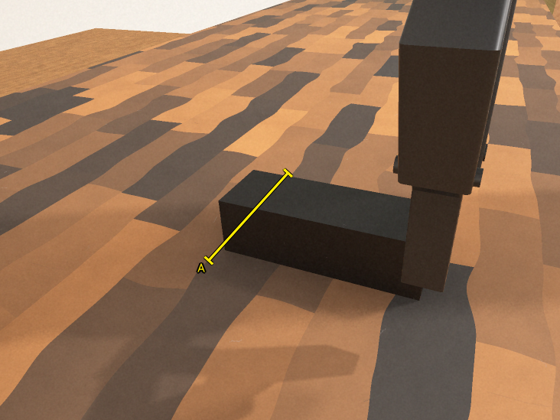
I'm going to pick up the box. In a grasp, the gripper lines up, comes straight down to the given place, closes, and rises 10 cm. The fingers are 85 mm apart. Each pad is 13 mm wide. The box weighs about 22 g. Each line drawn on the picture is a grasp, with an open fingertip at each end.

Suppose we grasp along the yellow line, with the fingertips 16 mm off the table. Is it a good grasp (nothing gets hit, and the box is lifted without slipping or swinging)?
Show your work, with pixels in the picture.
Open fingertips: [208, 260] and [287, 172]
Way in: clear.
The fingers overlap it by 12 mm from their tips.
Width at the pads: 33 mm
Once gripped, the pads press on it head-on.
Weight: about 22 g
Center of mass: [327, 228], 38 mm horizontally from the middle of where it's gripped
The pads can hold that.
Answer: Yes
